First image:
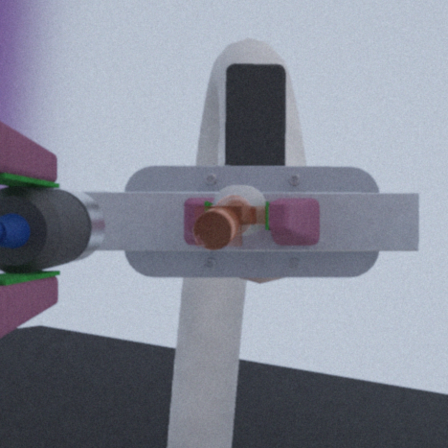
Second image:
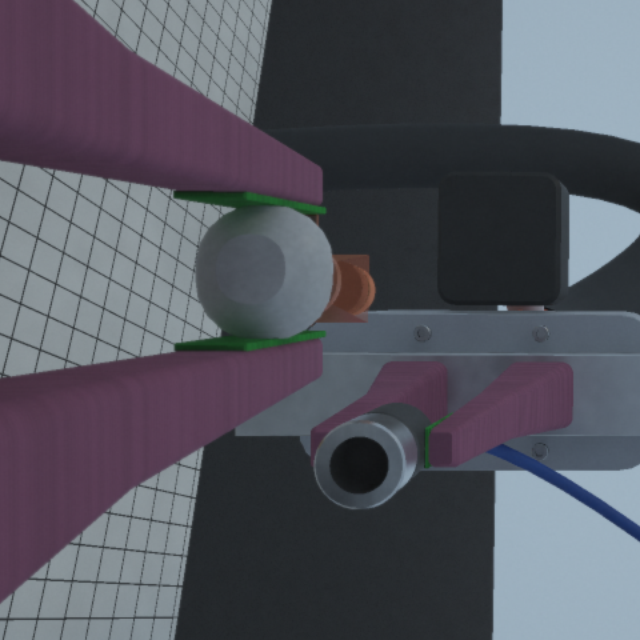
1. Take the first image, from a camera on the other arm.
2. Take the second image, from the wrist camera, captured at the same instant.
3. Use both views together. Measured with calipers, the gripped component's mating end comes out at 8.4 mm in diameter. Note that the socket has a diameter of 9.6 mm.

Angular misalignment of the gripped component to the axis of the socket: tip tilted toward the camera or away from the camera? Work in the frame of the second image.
Away

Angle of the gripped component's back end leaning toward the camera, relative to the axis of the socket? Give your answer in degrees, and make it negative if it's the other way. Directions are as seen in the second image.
6

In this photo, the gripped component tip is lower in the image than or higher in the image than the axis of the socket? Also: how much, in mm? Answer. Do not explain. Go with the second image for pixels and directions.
Higher, 28.0 mm

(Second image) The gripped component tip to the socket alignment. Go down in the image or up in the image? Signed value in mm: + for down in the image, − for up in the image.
28.0
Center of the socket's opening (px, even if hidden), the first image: (69, 225)
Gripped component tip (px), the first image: (212, 231)
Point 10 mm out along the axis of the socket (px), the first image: (87, 224)
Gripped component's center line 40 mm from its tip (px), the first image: (239, 210)
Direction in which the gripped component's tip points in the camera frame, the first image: [-0.05, 0.17, -0.98]
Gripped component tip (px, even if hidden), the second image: (348, 290)
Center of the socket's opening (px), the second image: (359, 465)
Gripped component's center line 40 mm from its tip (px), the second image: (267, 272)
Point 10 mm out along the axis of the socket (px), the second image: (338, 479)
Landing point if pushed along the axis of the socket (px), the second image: (353, 290)
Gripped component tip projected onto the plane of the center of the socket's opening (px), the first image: (210, 231)
